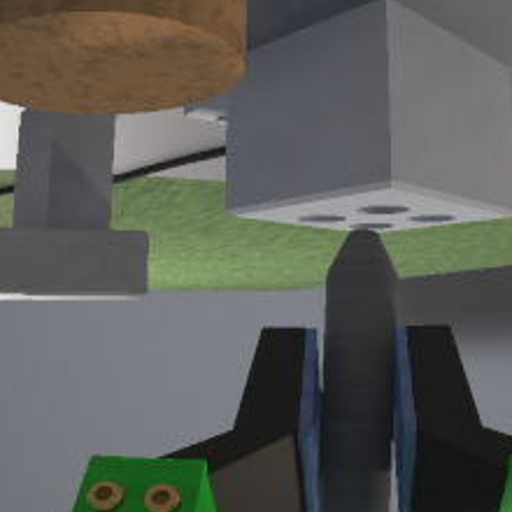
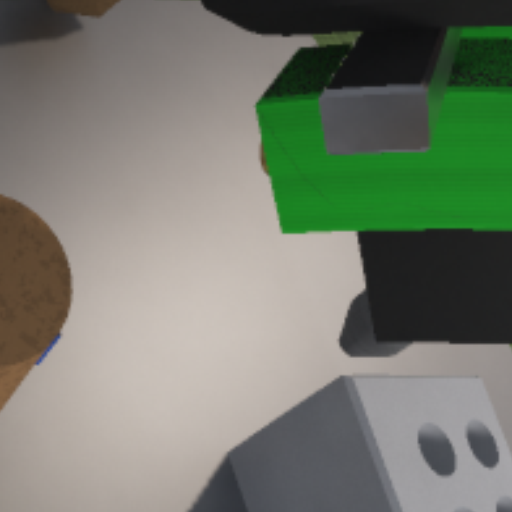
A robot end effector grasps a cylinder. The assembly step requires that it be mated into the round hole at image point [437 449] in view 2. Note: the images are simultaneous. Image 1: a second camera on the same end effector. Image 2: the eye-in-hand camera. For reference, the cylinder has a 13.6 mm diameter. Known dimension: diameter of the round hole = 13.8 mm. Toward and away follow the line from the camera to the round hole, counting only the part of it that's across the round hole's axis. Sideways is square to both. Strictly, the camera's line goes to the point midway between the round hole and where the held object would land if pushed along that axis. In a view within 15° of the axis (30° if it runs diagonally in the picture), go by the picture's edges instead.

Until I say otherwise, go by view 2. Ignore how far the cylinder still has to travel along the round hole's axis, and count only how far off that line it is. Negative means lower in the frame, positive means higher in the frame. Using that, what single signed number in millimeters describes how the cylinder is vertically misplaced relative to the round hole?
+28.7 mm
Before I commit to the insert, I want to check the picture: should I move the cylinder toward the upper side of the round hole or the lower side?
Move it toward the lower side in the picture.
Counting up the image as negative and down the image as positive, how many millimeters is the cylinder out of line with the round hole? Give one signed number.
-28.7 mm
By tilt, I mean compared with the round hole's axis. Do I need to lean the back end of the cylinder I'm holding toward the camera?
No.
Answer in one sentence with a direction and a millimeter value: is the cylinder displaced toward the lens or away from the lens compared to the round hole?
It is displaced 25.8 mm toward the lens.
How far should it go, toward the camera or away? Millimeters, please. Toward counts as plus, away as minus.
-25.8 mm
